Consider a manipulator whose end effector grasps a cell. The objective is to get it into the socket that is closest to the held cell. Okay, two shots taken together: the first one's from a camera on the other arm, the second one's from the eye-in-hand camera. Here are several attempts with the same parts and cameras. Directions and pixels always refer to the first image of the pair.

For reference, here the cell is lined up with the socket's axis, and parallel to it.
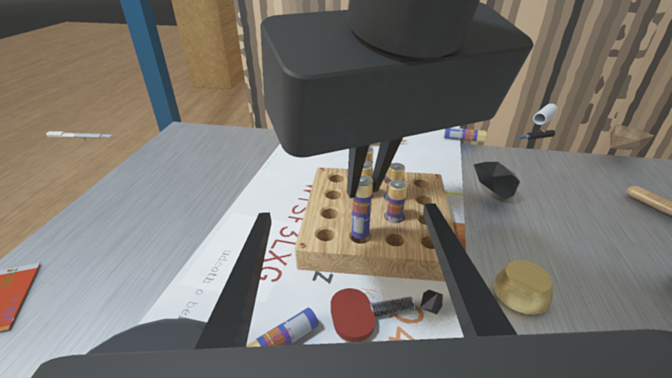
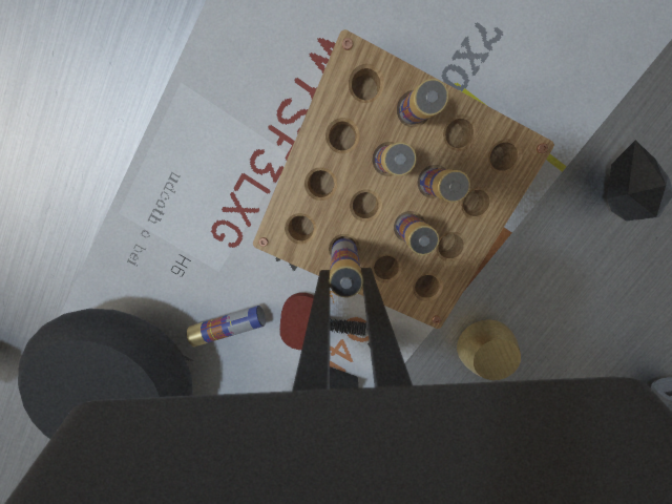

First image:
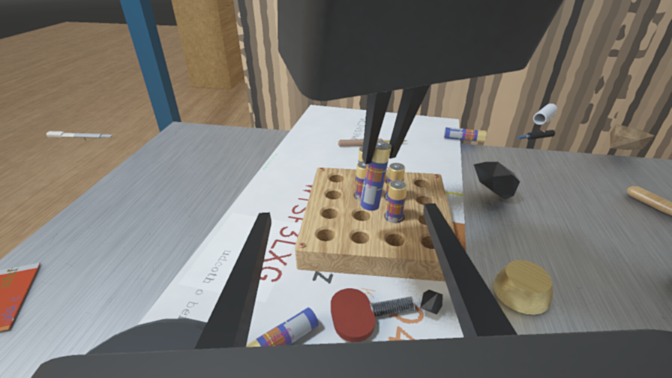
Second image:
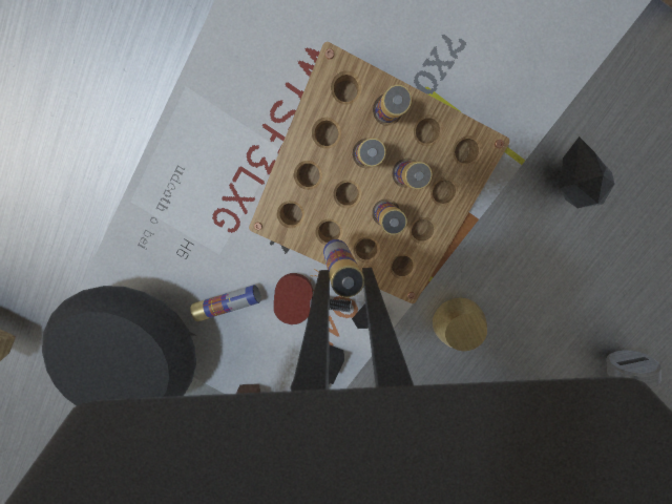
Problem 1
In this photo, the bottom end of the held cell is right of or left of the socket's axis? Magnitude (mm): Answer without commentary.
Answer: right, 6 mm
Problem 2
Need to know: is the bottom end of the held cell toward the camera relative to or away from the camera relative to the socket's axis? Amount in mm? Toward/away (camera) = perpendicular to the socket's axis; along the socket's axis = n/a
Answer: toward, 1 mm
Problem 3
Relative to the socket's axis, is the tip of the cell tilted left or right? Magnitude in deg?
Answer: left, 5°
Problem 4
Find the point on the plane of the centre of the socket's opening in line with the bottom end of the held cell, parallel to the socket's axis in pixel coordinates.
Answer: (367, 237)
